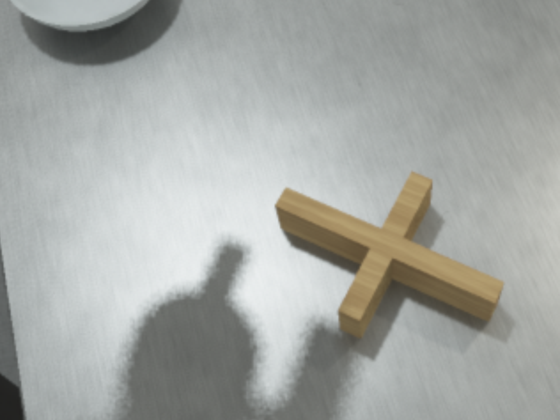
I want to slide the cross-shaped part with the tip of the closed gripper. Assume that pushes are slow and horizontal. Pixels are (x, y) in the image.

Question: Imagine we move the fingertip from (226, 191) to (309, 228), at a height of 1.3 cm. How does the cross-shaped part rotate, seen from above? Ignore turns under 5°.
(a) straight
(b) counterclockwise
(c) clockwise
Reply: a
